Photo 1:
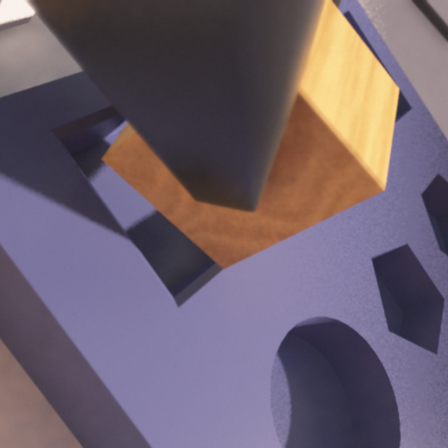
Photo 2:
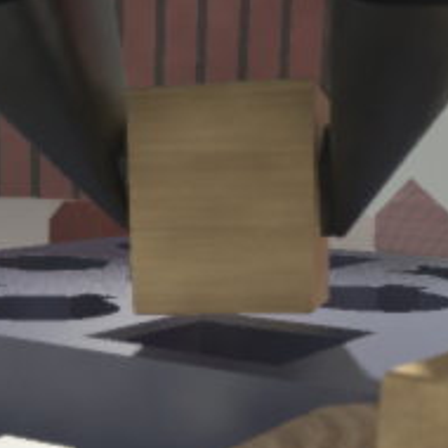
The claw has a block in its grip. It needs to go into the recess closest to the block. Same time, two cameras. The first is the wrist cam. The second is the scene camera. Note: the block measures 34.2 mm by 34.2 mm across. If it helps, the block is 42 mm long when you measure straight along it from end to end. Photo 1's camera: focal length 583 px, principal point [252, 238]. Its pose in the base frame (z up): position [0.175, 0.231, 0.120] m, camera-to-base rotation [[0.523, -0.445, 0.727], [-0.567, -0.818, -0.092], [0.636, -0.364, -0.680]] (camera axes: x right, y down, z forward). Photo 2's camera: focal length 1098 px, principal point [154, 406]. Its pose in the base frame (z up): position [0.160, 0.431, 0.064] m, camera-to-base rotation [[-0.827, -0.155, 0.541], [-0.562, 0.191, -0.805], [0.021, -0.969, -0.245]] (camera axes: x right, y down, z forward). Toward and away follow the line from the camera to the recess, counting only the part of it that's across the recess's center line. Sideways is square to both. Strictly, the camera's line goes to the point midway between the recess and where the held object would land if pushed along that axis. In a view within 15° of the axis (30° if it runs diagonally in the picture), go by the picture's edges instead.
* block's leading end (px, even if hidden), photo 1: [191, 168]
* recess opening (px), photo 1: [181, 180]
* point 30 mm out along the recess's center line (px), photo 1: [266, 113]
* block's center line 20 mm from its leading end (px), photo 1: [254, 125]
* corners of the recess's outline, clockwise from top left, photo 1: [63, 134], [184, 85], [274, 215], [178, 295]
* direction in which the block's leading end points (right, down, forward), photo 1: [-0.71, 0.36, 0.61]
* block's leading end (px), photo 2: [236, 308]
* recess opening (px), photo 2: [233, 334]
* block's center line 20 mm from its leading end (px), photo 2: [234, 206]
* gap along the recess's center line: 5.5 mm
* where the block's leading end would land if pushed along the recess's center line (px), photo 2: [235, 335]
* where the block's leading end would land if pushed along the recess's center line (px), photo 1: [177, 178]
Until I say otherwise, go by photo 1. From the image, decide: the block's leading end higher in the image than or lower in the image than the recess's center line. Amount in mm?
0.8 mm higher
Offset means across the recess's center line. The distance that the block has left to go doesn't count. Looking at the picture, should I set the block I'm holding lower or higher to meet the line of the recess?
lower
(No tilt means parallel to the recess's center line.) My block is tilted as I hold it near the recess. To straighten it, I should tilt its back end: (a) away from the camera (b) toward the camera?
b
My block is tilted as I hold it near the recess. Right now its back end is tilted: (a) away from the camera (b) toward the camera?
a
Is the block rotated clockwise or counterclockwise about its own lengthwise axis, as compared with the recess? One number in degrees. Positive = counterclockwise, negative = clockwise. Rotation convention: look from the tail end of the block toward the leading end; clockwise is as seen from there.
20.7
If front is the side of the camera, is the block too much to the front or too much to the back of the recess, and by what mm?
Too much to the front, 0.8 mm.
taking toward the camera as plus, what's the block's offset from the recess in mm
+0.8 mm
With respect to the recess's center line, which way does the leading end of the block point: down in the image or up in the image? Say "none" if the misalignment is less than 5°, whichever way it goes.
none
